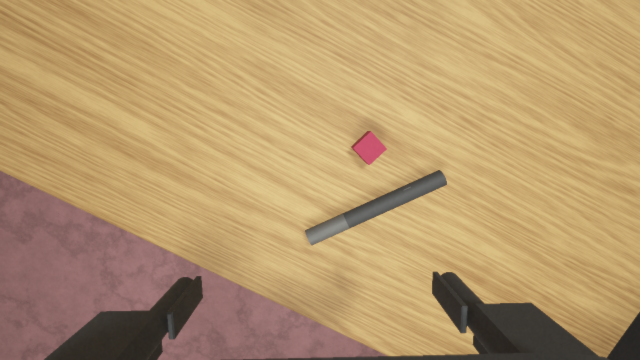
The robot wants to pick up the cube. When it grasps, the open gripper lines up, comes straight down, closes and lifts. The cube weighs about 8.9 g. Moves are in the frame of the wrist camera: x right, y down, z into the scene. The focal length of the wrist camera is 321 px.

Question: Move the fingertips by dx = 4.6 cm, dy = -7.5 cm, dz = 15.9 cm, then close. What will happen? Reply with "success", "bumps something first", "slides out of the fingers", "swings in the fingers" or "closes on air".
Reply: success

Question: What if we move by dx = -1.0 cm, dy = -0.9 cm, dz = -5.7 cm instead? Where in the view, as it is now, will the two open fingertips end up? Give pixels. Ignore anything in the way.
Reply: [87, 323] and [469, 315]

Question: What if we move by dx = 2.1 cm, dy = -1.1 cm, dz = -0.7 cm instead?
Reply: [246, 265] and [487, 260]
